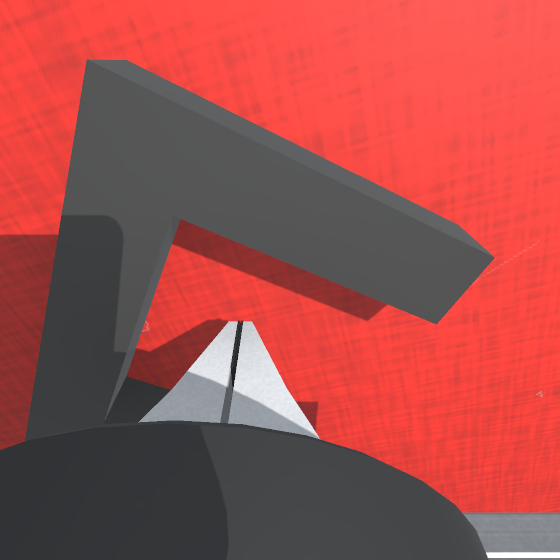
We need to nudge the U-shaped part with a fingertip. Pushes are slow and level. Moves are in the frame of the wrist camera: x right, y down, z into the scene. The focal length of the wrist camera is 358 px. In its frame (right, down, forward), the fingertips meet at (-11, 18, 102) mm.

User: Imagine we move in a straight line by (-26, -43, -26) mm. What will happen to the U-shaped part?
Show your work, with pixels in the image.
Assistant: The push goes from (242, 343) to (106, 161).
In the image, it goes mostly up.
The center of mass is at (190, 332). Projected to the push's height, it's at (188, 339).
The push's line passes right of the center of mass.
Pushing up, right of the center of mass, turns it counterclockwise.
Answer: It slides, and turns counterclockwise by about 15° (seen from above).
